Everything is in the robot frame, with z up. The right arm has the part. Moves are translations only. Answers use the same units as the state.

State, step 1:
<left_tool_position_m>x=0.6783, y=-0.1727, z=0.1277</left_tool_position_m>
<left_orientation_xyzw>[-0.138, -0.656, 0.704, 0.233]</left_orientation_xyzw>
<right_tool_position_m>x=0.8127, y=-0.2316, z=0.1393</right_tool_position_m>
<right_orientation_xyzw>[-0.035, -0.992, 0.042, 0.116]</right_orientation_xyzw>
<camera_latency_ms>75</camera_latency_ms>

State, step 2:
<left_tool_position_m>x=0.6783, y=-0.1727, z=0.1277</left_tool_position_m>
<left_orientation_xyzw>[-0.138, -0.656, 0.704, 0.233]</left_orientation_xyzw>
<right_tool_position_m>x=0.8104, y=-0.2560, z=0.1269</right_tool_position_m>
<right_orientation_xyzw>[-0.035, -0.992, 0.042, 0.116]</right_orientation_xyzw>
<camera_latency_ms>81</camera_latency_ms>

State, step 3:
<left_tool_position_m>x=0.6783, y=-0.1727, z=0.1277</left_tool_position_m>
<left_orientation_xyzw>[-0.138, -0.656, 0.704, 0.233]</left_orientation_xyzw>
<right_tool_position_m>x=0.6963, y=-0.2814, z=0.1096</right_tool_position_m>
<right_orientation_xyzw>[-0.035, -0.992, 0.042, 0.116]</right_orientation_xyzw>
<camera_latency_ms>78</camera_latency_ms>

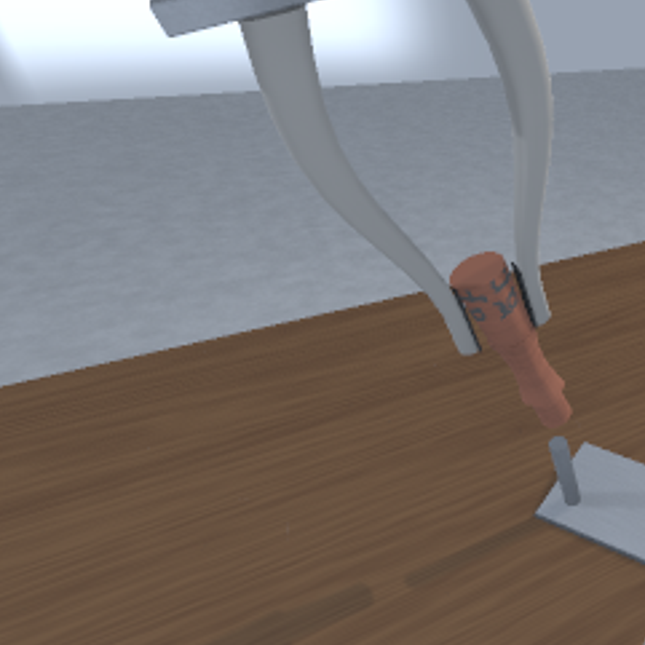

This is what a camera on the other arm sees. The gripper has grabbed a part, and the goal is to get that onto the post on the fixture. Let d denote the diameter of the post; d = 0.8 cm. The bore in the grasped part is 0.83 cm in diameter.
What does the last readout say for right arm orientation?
[-0.035, -0.992, 0.042, 0.116]
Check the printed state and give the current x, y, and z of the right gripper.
x=0.6963, y=-0.2814, z=0.1096
